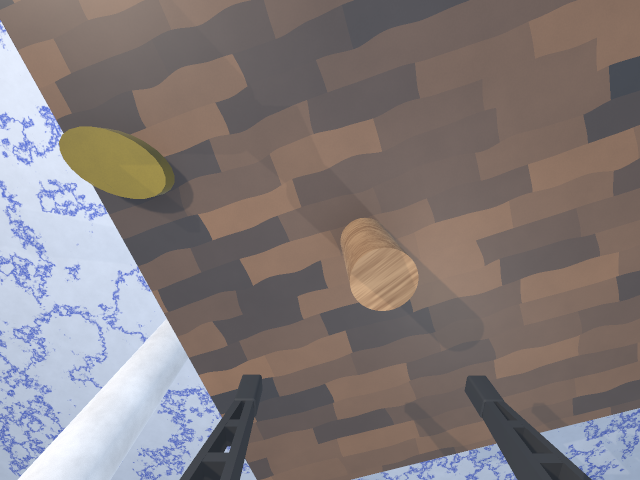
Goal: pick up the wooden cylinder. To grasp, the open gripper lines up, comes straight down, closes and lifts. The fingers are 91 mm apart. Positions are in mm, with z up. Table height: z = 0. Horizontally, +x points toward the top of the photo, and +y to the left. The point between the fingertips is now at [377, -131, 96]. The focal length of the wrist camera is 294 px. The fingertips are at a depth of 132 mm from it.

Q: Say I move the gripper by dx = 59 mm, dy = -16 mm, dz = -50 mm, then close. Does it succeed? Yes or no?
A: No
